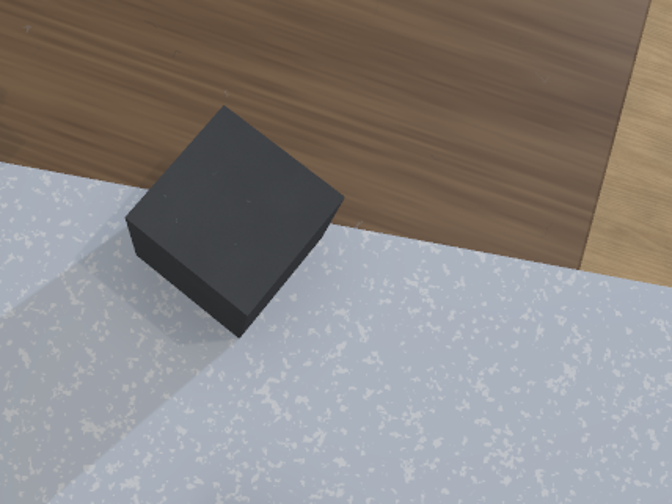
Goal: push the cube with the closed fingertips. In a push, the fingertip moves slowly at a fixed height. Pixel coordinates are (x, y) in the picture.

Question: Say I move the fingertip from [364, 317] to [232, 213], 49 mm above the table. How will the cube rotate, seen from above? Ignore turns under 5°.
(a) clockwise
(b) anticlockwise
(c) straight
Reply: c
